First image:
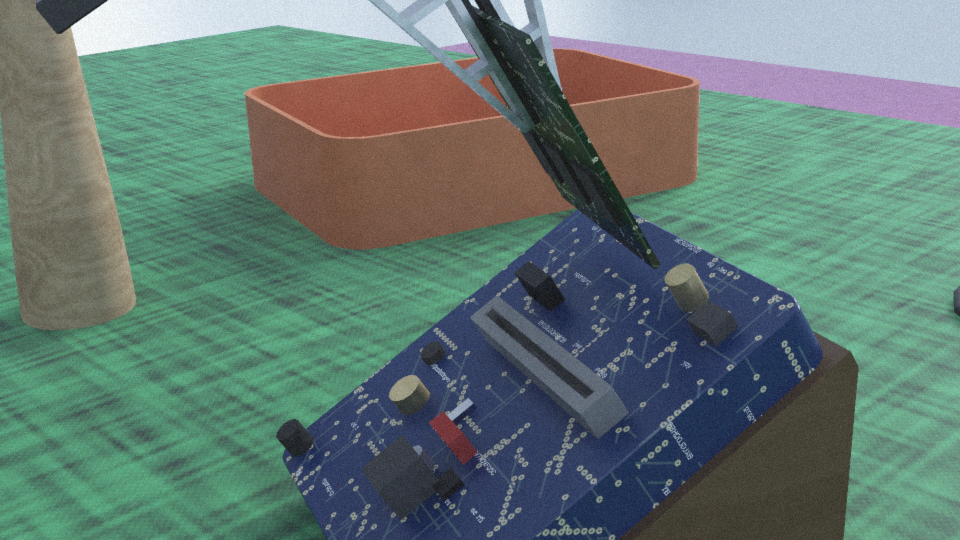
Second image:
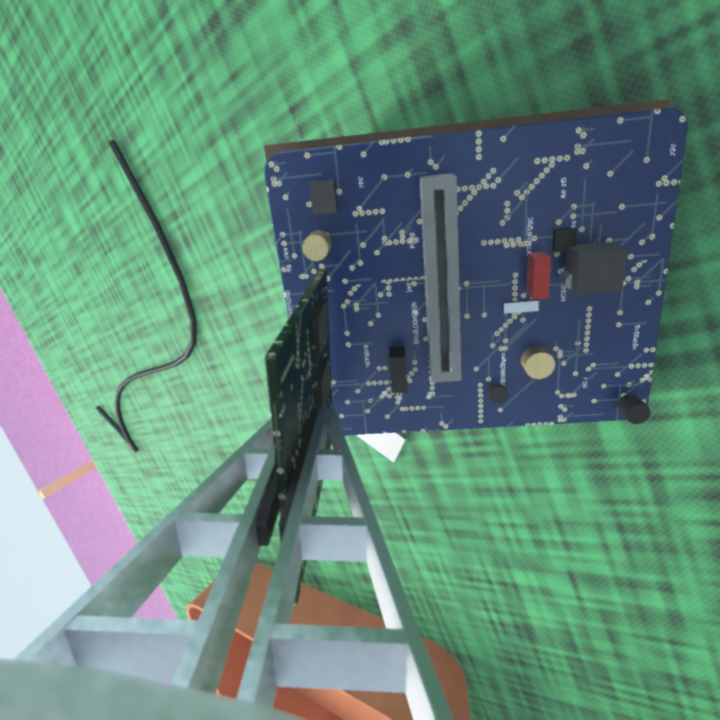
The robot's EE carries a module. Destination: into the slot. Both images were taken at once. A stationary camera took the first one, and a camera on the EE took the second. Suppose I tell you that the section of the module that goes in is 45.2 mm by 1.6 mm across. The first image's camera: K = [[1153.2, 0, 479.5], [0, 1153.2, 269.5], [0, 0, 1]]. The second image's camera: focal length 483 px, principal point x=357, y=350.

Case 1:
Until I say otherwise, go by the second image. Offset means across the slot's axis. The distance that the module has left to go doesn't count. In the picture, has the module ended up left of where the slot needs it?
Yes
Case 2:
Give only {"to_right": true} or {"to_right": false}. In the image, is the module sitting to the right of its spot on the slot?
{"to_right": false}
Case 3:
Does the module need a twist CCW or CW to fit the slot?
It needs a 5° twist CCW.
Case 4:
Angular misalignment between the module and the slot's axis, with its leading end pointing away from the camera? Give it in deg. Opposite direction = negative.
1
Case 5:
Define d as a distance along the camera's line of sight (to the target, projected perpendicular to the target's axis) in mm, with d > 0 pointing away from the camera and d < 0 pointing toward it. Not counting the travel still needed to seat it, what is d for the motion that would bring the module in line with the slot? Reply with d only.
-18.1
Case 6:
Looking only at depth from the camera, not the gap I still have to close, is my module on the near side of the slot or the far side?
It's on the far side.
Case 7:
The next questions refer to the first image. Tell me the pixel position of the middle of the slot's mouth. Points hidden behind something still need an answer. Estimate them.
x=534, y=349
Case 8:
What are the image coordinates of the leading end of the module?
x=608, y=229
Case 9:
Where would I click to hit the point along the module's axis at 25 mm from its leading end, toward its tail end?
x=555, y=139
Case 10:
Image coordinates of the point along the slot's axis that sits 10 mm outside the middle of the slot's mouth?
x=510, y=314
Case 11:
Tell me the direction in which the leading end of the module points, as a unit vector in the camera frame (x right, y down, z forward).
[0.49, 0.72, 0.50]
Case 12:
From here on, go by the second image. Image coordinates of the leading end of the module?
x=327, y=354
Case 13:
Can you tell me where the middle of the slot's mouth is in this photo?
x=442, y=287
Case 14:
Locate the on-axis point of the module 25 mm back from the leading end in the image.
x=313, y=399
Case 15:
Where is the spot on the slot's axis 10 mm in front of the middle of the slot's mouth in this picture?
x=447, y=299
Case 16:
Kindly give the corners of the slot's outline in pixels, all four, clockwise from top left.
x=434, y=190, x=444, y=189, x=450, y=371, x=441, y=372
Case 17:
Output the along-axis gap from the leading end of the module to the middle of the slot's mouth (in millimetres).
1.7
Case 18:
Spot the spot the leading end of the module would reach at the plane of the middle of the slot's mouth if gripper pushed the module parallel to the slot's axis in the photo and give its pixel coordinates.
x=328, y=352
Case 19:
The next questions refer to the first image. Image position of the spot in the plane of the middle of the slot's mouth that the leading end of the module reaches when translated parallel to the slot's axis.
x=611, y=235
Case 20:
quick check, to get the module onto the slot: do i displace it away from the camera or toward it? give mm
toward the camera, 21.2 mm
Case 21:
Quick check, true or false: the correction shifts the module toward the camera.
True
